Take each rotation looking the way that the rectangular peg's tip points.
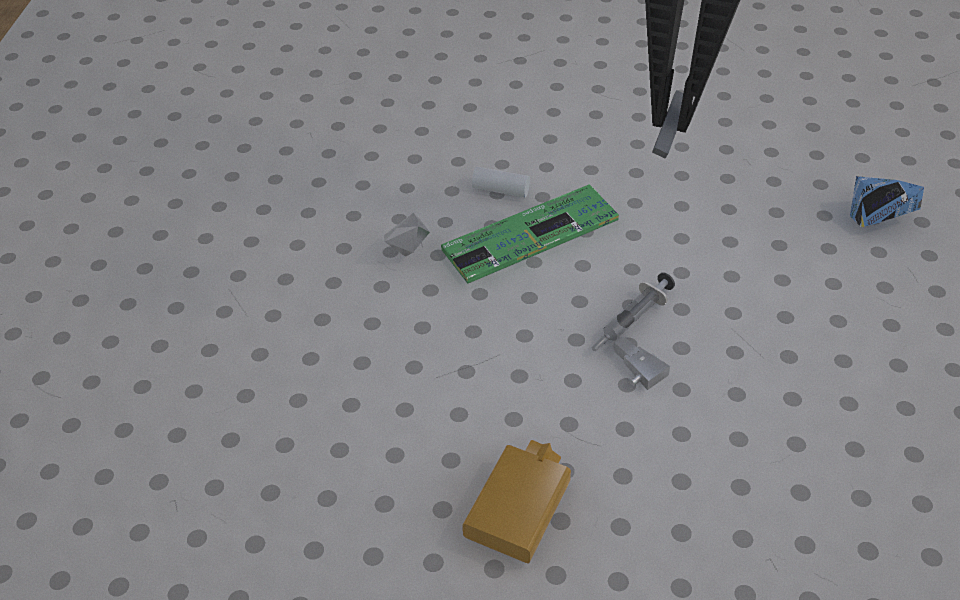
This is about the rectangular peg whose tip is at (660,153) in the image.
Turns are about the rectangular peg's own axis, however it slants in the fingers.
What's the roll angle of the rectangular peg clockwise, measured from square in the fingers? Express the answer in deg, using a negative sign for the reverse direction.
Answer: -18
